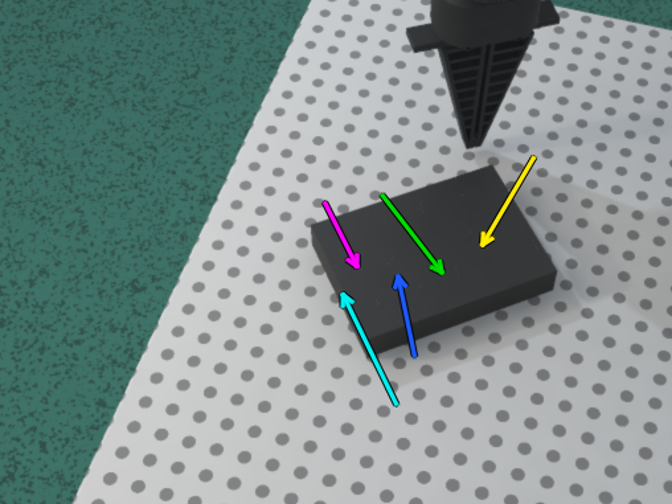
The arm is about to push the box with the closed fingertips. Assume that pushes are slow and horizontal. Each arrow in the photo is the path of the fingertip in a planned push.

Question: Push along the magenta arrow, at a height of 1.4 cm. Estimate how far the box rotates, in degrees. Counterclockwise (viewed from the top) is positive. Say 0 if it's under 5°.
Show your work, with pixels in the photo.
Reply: The push goes from [325, 202] to [357, 266].
In the photo, it goes mostly down.
The center of mass is at [431, 257].
The push's line passes left of the center of mass.
Pushing down, left of the center of mass, turns it counterclockwise.
Answer: 23
